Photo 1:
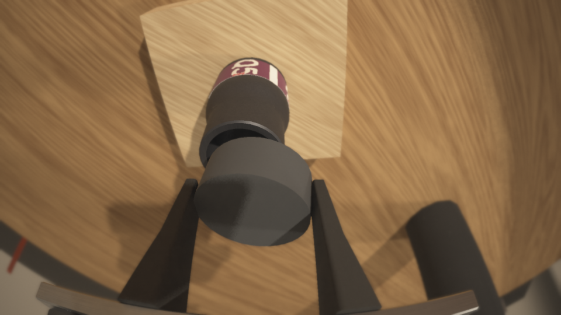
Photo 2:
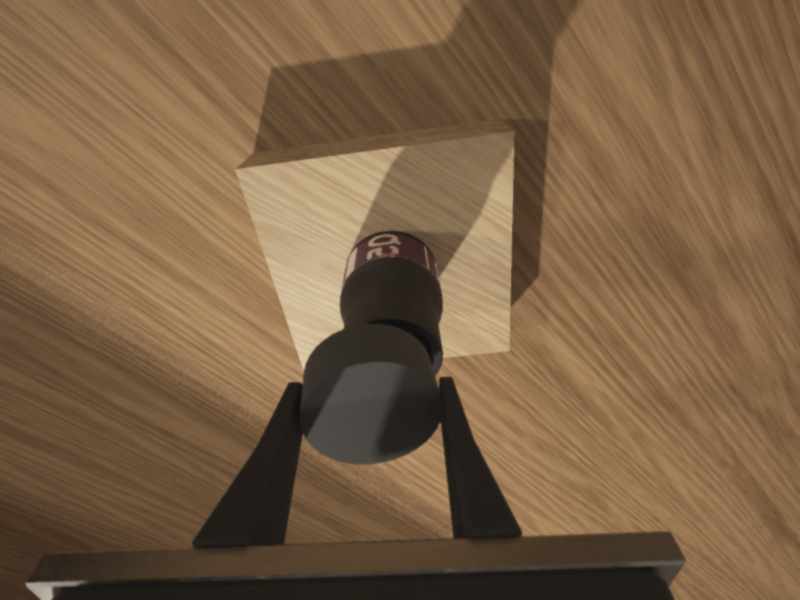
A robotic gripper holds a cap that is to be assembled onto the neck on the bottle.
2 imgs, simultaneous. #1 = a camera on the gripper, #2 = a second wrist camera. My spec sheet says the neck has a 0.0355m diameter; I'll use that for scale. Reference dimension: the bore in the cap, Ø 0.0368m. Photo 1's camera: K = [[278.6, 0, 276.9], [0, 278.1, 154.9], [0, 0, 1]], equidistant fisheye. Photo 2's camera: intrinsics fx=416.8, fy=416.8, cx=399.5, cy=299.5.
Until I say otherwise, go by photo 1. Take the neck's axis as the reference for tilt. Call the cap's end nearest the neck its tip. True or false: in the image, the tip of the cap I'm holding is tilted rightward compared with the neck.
True
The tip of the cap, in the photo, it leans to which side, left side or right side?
right
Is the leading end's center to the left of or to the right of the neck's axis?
Right
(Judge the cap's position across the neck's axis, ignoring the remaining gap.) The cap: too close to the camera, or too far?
Too far
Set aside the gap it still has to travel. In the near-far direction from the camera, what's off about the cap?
It's too far from the camera.
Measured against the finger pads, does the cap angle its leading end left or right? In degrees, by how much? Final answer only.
Right, 7.2 degrees
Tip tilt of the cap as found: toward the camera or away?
As found, the tip is tilted 2.1° toward the camera.
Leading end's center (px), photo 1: (258, 178)
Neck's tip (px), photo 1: (241, 158)
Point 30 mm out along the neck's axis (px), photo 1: (234, 217)
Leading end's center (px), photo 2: (368, 375)
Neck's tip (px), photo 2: (391, 359)
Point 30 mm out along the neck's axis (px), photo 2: (391, 430)
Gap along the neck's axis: 9.7 mm
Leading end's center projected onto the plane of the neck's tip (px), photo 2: (369, 355)
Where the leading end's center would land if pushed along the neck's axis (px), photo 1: (259, 162)
